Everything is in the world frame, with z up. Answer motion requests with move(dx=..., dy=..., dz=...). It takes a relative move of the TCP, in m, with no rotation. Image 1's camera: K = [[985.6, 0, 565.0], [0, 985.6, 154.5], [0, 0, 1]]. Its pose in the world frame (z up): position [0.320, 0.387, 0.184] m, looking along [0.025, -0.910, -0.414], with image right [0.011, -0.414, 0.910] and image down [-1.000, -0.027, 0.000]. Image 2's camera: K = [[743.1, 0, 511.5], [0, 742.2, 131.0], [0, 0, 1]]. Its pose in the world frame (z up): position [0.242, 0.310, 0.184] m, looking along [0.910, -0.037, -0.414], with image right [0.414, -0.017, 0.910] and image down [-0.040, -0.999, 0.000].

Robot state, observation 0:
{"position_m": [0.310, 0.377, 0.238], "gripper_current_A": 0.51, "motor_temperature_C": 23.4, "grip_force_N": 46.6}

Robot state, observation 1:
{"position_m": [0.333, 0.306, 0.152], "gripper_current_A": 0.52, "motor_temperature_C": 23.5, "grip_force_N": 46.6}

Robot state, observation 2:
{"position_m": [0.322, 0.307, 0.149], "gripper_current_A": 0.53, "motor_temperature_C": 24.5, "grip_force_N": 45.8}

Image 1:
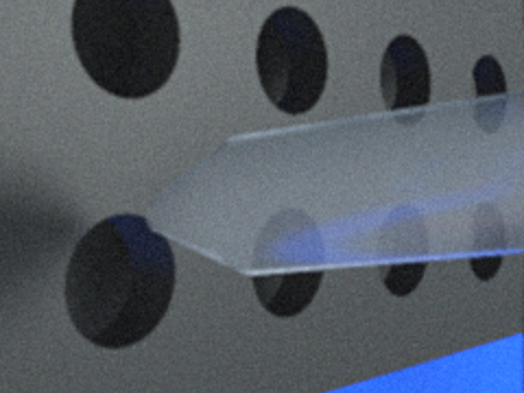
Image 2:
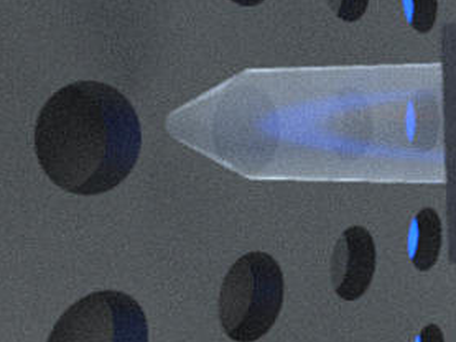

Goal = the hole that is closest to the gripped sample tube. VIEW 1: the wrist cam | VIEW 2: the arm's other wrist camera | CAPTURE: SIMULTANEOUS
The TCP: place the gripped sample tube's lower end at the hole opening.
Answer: move(dx=-0.008, dy=-0.002, dz=-0.007)
